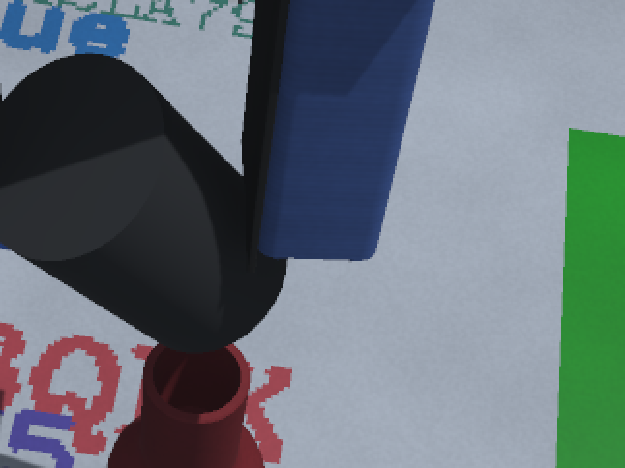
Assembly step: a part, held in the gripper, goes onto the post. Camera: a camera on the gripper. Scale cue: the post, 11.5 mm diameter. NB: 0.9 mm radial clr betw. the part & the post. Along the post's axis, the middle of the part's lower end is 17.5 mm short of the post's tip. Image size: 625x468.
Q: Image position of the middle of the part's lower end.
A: [206, 267]
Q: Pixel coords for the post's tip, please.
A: [196, 374]
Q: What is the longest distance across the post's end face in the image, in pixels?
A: 108 px
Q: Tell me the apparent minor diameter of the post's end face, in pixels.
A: 93 px
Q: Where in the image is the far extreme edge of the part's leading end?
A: [204, 185]
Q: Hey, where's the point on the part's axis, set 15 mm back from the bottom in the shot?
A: [132, 209]
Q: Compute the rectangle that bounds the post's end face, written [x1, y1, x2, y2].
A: [143, 329, 250, 422]
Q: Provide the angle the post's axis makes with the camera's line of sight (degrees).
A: 30.7 degrees
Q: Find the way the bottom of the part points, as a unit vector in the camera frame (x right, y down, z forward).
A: [0.39, 0.16, 0.91]
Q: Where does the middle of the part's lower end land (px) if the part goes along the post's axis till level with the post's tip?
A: [196, 363]
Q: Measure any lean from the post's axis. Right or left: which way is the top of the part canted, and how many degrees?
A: Left, 26.4 degrees
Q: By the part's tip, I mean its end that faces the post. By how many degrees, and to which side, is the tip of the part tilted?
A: 26.4° to the right
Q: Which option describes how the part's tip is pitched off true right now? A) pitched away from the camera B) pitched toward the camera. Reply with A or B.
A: A
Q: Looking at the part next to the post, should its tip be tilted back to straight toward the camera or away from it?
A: Its tip should be tilted back toward the camera.
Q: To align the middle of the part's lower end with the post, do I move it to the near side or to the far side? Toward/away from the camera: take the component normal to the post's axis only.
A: Near side
